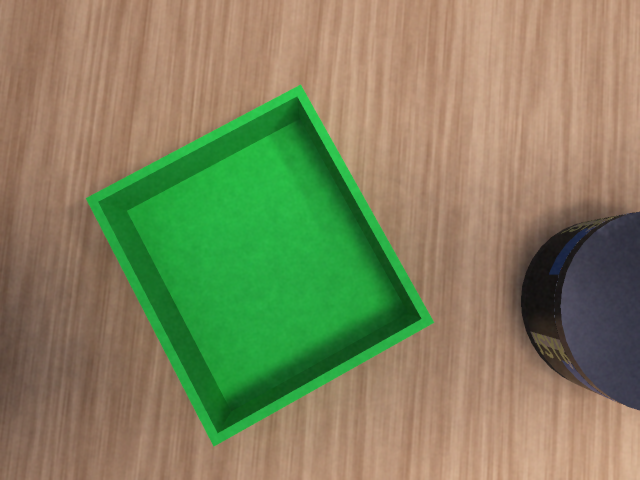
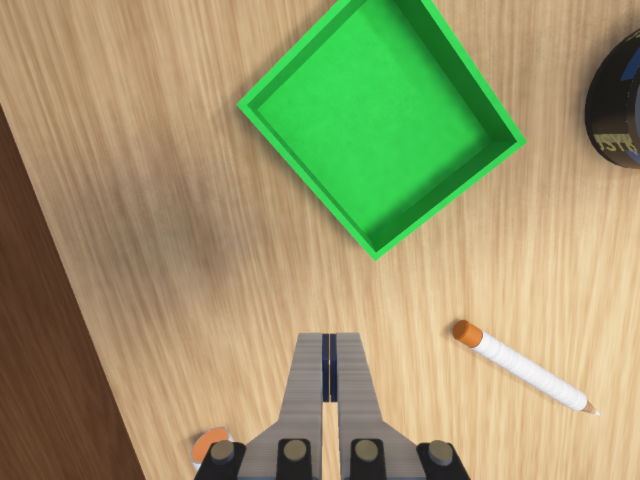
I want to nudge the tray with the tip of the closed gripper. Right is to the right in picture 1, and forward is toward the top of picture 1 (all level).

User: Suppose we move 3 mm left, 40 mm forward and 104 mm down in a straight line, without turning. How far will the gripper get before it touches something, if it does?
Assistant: About 97 mm
